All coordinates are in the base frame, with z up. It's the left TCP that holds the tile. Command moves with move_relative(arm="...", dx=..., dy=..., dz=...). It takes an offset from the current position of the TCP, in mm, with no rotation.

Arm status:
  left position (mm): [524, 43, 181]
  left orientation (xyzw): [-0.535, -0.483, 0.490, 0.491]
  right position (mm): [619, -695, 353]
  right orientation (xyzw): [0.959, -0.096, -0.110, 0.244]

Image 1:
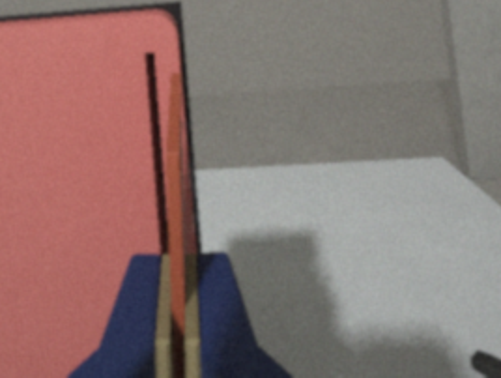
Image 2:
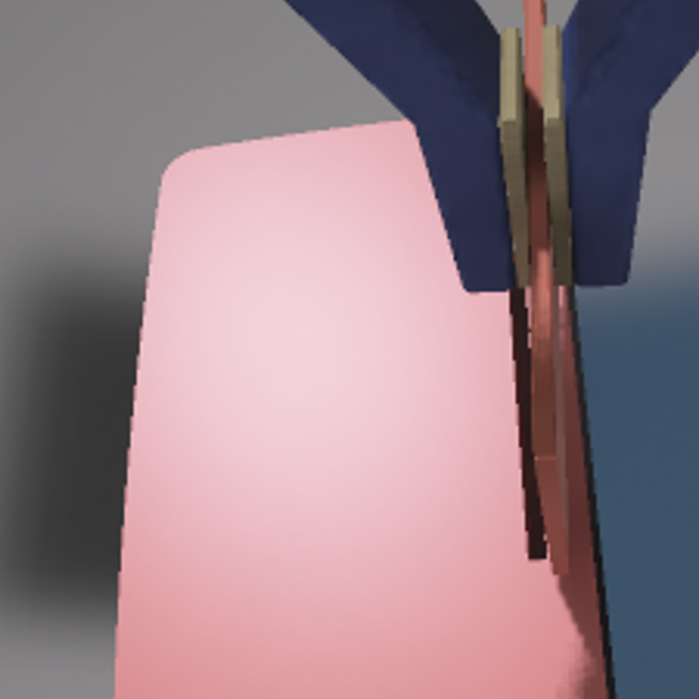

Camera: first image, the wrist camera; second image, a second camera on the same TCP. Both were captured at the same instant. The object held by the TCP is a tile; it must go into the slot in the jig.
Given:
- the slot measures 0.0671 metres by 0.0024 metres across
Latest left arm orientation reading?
[-0.535, -0.483, 0.490, 0.491]
